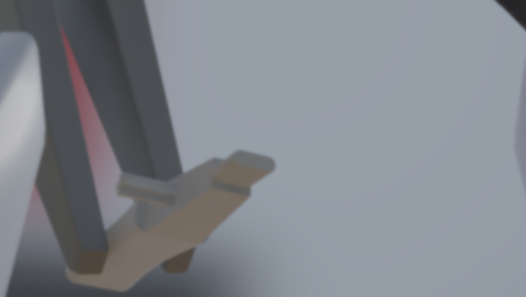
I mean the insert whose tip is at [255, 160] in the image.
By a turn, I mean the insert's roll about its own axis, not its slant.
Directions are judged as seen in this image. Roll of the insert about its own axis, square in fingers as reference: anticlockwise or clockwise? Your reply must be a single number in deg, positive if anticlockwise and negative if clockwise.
-11
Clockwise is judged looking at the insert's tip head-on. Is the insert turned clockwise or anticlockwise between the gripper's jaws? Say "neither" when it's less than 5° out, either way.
clockwise
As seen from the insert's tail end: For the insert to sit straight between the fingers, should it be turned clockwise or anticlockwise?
clockwise
